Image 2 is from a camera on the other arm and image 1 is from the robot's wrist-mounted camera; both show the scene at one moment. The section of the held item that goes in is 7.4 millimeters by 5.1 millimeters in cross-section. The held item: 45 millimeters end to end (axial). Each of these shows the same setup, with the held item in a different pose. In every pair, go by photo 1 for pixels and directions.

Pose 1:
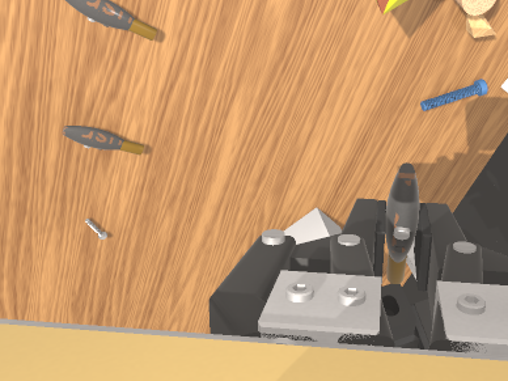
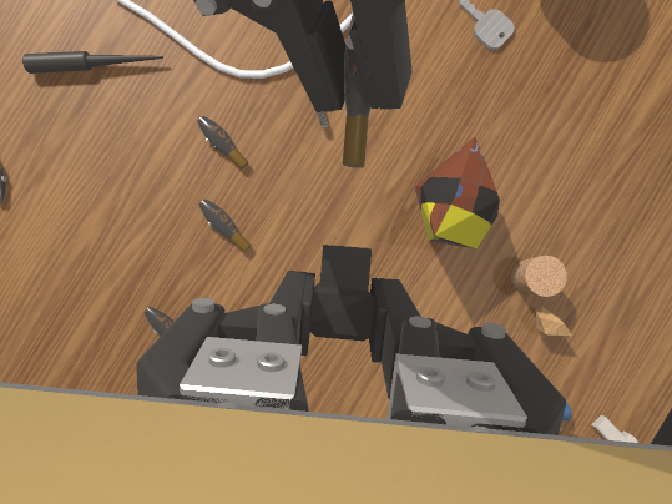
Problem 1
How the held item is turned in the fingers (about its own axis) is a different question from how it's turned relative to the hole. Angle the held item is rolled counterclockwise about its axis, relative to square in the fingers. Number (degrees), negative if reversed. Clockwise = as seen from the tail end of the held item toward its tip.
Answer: 0
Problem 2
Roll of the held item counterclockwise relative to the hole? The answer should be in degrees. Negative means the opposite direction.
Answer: -24
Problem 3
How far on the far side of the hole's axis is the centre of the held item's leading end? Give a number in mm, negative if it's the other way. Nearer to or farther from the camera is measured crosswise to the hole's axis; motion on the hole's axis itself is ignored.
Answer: -1
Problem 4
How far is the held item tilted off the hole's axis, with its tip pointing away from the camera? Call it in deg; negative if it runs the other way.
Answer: 0
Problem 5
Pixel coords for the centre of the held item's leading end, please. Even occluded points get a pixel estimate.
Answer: (395, 273)
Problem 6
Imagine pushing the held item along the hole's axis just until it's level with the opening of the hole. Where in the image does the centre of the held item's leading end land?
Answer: (391, 308)
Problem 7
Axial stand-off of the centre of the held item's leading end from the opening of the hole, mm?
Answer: 22 mm

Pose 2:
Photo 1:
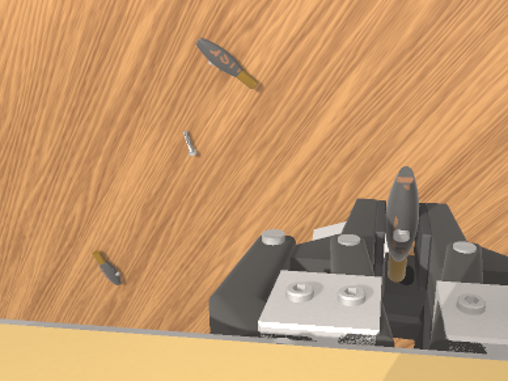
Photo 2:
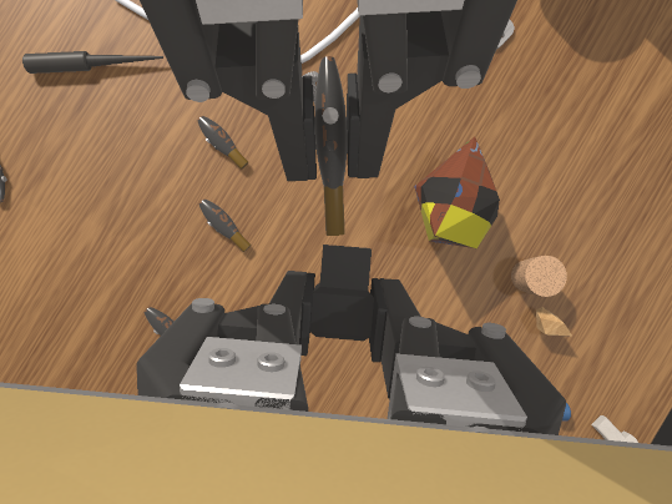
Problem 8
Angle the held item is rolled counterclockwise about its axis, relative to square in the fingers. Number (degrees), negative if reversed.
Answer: 0
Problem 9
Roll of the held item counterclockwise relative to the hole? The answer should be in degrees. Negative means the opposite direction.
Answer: 0
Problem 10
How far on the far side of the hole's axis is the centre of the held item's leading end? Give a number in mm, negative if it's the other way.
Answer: -2
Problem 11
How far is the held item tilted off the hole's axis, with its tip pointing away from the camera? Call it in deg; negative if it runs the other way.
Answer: 8
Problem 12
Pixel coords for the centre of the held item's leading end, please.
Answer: (396, 271)
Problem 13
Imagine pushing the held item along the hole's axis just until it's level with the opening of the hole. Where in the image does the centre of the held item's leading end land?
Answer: (394, 277)
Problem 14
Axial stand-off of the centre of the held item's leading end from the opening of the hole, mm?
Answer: 3 mm

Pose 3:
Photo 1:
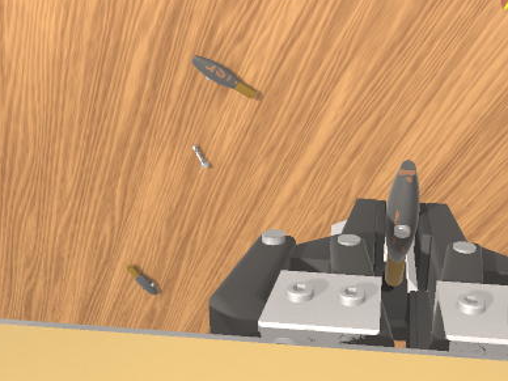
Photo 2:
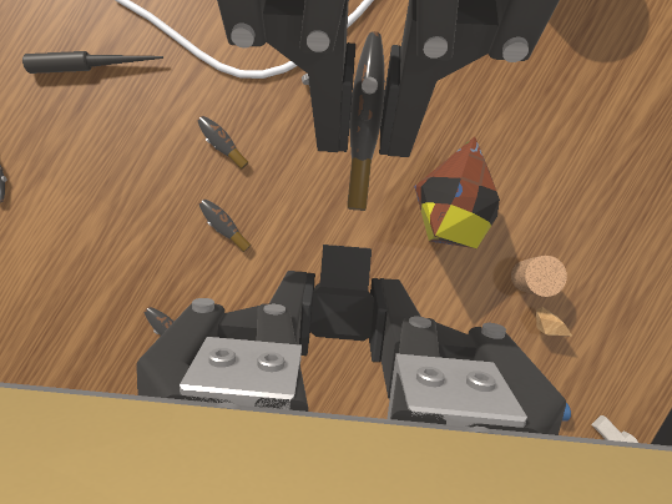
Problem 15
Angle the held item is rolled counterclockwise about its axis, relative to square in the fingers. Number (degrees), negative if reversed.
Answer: 0
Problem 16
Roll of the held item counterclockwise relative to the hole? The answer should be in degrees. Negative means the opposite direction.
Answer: -2
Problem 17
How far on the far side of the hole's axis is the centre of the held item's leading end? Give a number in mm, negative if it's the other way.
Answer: -4
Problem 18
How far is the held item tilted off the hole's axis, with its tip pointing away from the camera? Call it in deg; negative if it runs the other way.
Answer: -1
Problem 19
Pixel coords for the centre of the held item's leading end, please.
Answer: (393, 275)
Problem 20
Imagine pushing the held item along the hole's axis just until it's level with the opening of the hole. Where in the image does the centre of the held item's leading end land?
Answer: (391, 293)
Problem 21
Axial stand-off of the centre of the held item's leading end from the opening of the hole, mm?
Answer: 10 mm

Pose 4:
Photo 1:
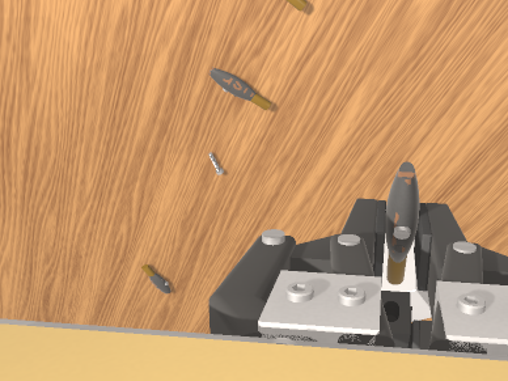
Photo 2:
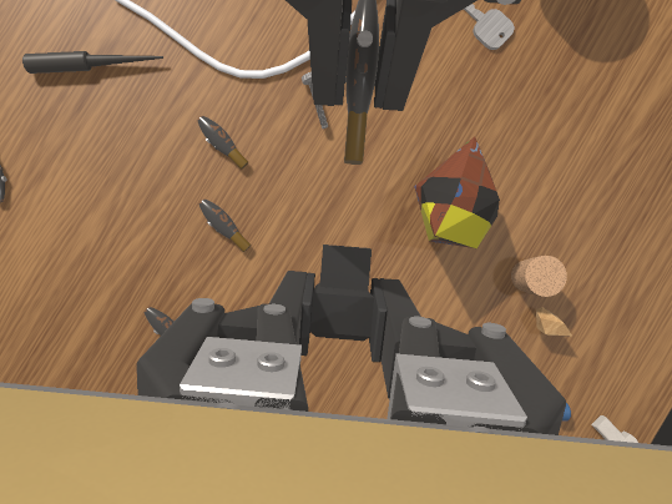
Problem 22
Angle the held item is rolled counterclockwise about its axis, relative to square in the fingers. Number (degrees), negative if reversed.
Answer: 0
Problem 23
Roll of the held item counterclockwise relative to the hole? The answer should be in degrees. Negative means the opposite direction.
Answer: 0
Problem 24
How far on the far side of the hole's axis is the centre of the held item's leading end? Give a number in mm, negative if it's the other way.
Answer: 0
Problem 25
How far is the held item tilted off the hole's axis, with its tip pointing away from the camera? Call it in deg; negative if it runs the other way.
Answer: 0
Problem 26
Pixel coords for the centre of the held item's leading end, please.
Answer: (395, 274)
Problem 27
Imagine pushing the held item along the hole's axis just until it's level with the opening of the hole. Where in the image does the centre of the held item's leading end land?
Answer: (391, 311)
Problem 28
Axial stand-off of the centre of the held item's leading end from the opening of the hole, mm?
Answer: 23 mm
